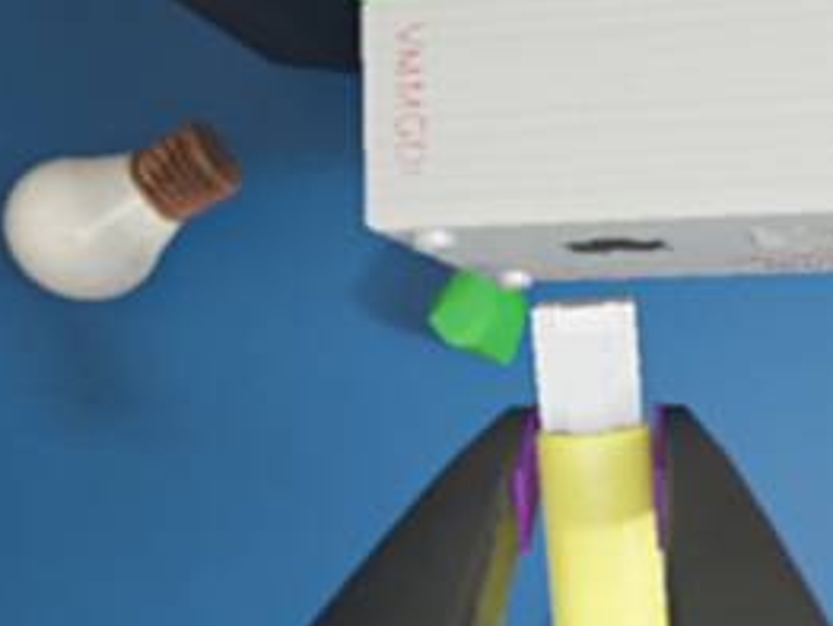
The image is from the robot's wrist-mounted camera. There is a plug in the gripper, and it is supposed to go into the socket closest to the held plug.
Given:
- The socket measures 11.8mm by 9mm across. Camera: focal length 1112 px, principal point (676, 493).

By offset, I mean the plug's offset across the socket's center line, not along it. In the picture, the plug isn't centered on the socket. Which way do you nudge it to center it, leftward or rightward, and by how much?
Rightward, 4.1 mm

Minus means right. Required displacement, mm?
-4.1 mm

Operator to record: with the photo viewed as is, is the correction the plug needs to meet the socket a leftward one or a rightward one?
Rightward

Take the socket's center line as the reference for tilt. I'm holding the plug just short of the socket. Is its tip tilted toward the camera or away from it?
Toward the camera.

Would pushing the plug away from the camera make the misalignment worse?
No

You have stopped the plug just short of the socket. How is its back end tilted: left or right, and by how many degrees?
Right, 4°
